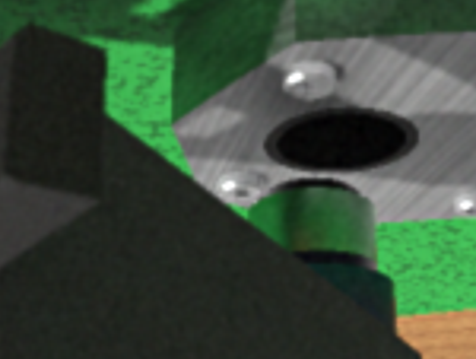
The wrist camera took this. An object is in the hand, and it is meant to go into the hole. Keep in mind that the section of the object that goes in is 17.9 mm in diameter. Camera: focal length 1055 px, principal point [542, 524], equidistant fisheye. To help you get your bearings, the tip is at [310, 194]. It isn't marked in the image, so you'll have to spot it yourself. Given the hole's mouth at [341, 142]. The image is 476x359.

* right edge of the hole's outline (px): [406, 139]
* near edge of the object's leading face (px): [309, 177]
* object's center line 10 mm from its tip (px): [312, 261]
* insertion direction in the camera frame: [-0.10, -0.99, 0.07]
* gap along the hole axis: 0.0074 m
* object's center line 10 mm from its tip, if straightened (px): [313, 261]
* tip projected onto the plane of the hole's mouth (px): [308, 146]
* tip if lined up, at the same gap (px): [343, 190]

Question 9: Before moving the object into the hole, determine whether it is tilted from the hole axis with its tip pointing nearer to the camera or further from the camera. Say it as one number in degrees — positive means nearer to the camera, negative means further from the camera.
1
